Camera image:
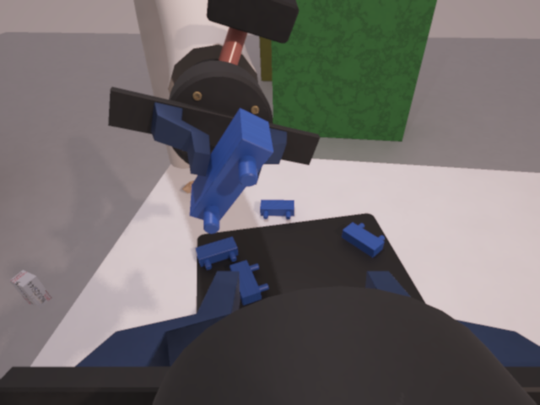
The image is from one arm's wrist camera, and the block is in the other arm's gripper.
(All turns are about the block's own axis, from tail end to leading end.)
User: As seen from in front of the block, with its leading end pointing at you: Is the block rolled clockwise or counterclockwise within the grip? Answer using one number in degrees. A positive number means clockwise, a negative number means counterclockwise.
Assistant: 14
